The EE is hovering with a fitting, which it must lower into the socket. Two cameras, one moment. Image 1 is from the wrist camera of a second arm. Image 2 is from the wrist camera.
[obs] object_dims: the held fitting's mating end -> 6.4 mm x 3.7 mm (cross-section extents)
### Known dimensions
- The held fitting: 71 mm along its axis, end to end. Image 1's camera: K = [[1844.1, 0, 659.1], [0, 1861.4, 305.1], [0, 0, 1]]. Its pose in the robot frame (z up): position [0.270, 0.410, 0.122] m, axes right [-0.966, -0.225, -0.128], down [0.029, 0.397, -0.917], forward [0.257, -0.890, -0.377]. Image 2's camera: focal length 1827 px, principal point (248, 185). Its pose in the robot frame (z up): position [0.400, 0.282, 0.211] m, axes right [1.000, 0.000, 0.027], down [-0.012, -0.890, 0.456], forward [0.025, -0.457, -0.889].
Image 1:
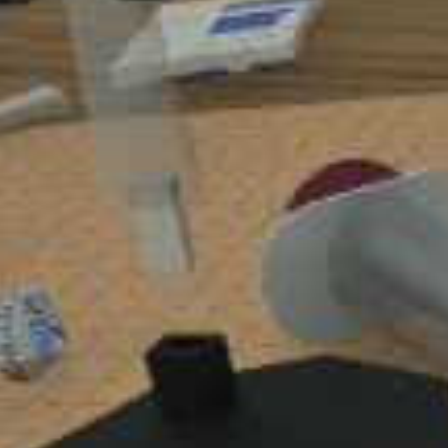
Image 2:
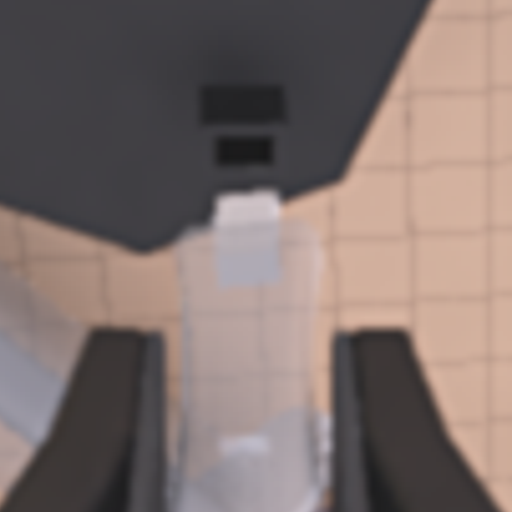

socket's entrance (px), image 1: (184, 342)
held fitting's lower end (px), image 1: (172, 270)
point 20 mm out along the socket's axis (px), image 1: (152, 212)
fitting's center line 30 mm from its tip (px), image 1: (125, 68)
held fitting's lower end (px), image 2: (248, 209)
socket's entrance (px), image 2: (244, 152)
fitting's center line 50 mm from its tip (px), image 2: (248, 470)
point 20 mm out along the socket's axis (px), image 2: (249, 237)
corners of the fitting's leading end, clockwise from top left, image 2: (216, 197), (276, 191), (279, 221), (220, 227)
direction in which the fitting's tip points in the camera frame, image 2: [0.00, -0.43, 0.90]
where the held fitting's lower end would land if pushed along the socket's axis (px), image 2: (245, 166)
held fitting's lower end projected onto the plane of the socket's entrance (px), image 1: (189, 337)
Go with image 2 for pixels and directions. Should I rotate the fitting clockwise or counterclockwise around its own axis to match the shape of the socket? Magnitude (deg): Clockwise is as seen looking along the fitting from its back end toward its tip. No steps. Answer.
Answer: clockwise, 7°
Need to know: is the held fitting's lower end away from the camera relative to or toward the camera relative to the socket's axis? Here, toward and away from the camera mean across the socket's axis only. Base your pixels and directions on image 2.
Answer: away
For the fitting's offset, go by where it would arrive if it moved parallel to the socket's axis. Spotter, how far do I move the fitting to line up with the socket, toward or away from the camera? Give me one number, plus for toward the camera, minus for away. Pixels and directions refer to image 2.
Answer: +1.8 mm
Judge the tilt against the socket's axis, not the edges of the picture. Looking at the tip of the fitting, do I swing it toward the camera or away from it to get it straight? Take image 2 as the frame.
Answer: Toward
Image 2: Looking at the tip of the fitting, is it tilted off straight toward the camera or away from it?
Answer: Away
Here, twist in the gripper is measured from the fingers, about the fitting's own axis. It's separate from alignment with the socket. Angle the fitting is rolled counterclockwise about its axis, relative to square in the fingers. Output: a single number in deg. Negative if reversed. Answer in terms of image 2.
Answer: 7
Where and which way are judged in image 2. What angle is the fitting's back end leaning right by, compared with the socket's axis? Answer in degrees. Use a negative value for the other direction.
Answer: -1
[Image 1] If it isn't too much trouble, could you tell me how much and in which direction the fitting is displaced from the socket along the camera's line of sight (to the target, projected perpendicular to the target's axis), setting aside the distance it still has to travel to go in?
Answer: 1.6 mm away from the camera
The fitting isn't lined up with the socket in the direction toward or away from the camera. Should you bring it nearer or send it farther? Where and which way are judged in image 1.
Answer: Nearer
